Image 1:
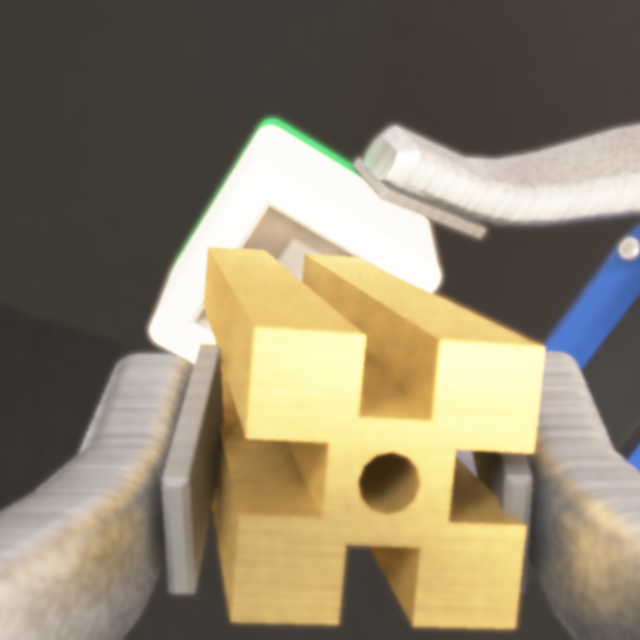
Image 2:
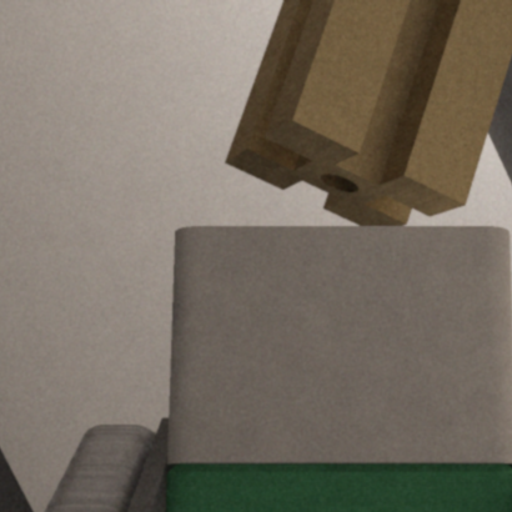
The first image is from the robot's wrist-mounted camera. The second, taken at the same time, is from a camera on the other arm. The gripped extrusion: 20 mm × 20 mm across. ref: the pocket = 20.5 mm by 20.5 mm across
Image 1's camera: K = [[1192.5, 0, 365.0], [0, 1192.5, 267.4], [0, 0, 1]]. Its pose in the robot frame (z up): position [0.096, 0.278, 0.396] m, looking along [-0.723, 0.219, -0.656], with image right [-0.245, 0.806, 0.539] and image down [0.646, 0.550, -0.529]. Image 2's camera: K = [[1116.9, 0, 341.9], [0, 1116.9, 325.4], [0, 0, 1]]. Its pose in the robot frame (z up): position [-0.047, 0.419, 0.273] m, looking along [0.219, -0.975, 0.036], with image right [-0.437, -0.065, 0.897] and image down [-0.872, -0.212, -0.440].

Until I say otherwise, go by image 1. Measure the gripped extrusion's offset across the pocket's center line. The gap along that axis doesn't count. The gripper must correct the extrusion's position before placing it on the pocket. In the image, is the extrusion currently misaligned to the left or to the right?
To the left

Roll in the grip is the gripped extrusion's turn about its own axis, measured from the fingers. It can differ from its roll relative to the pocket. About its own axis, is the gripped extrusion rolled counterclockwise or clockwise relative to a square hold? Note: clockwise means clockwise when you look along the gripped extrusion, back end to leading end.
clockwise

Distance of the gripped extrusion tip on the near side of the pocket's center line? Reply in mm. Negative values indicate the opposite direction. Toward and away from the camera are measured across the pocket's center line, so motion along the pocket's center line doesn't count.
+0.5

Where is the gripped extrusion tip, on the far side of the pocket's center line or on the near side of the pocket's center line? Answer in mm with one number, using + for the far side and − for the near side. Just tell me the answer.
-0.5

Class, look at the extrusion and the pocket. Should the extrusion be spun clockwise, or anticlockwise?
clockwise

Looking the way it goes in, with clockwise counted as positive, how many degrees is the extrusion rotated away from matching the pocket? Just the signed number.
-26

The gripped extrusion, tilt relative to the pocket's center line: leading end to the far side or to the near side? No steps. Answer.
far side

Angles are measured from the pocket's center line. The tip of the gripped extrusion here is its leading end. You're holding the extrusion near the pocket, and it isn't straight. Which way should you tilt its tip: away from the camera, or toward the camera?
toward
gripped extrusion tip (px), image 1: (278, 328)
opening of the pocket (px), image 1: (294, 304)
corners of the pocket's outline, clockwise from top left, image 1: (268, 206), (396, 282), (317, 395), (193, 325)
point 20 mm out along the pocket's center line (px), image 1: (287, 365)
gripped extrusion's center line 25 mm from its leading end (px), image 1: (300, 359)
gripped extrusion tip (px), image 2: (339, 183)
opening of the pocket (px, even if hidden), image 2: (342, 270)
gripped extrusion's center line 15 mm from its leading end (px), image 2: (381, 58)
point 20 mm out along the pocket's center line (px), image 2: (342, 88)
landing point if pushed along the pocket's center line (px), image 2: (339, 275)
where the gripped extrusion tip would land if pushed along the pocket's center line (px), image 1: (281, 299)

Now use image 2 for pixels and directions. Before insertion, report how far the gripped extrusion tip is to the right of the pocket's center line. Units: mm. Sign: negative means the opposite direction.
-0.3
